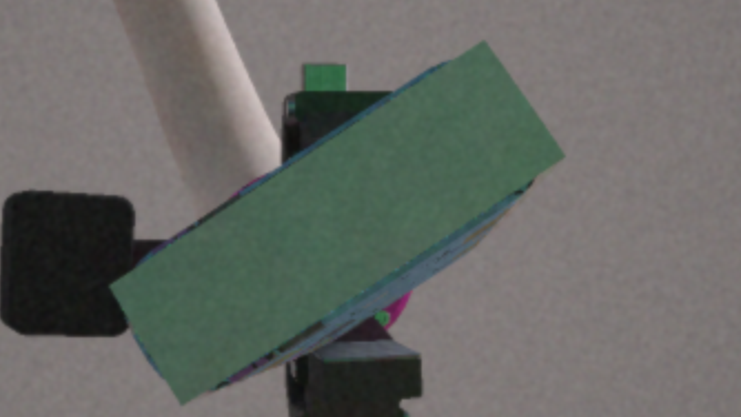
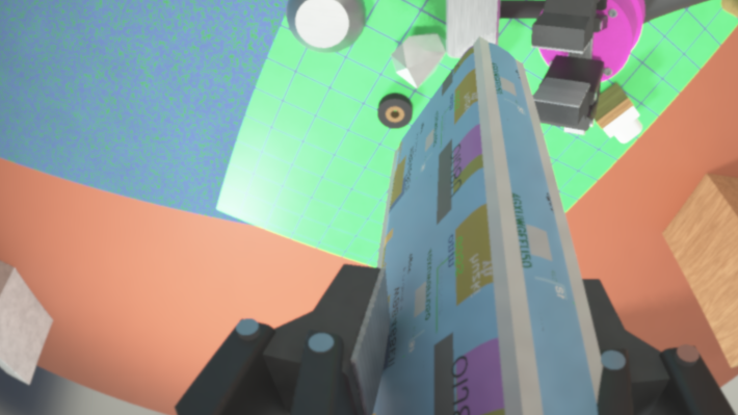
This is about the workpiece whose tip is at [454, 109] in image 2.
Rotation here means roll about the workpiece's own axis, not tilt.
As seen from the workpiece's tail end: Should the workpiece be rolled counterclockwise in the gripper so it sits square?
yes
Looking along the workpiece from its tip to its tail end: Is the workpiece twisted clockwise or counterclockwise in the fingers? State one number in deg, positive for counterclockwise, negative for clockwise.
32
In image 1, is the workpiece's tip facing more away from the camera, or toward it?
toward
